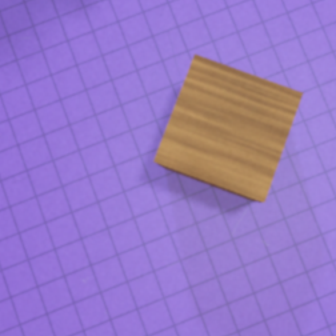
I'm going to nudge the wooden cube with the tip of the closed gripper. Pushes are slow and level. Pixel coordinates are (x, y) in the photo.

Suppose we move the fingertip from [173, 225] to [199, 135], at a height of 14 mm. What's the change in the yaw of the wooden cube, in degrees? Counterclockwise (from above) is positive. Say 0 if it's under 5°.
-42
